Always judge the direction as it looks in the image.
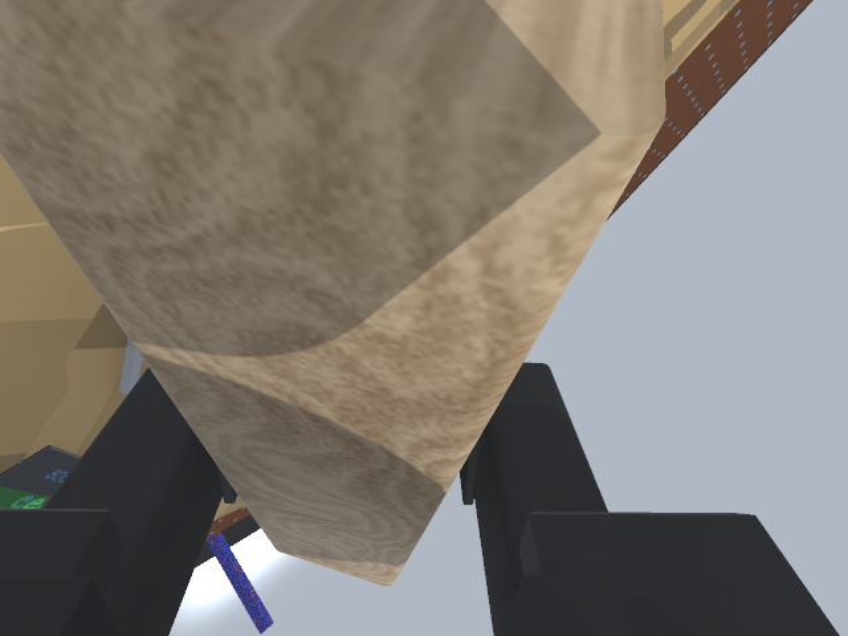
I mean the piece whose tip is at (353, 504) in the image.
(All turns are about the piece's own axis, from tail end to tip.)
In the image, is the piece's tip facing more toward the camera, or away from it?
away
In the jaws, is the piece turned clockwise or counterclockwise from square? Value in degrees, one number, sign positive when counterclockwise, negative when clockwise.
-15.7
